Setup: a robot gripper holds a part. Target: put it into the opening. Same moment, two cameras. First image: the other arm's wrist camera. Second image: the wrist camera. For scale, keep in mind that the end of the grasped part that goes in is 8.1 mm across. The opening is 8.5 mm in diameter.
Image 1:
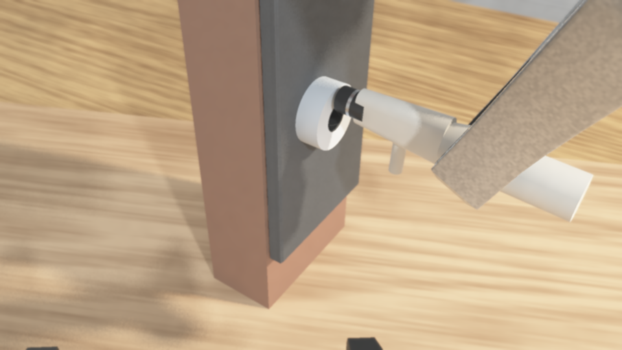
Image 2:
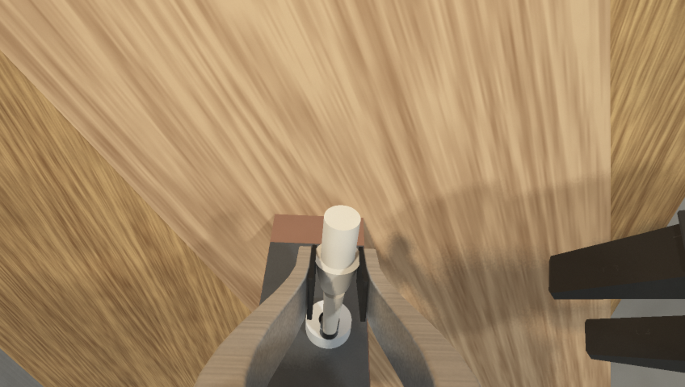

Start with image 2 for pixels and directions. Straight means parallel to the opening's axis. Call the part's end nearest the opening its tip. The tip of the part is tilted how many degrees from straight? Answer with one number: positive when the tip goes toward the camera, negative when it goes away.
+2°
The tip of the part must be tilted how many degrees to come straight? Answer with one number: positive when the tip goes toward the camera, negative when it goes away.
-2°
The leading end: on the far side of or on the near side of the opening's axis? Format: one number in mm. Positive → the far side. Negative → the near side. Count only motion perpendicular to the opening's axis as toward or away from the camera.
-7.4
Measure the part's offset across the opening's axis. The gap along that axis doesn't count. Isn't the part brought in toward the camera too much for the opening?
Yes
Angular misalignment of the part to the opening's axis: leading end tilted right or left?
Left
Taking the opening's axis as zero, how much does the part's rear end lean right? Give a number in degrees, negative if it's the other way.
2
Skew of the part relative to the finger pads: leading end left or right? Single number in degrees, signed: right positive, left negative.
-2
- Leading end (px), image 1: [341, 97]
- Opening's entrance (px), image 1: [336, 117]
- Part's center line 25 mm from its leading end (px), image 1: [417, 130]
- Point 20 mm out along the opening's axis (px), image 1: [396, 140]
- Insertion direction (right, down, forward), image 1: [-0.83, -0.36, 0.43]
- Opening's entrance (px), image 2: [328, 319]
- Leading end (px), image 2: [328, 332]
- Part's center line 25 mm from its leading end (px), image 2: [332, 297]
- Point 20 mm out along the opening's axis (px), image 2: [330, 292]
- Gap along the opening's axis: 1.3 mm
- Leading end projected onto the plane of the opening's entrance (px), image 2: [328, 333]
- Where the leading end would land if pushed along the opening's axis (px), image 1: [337, 96]
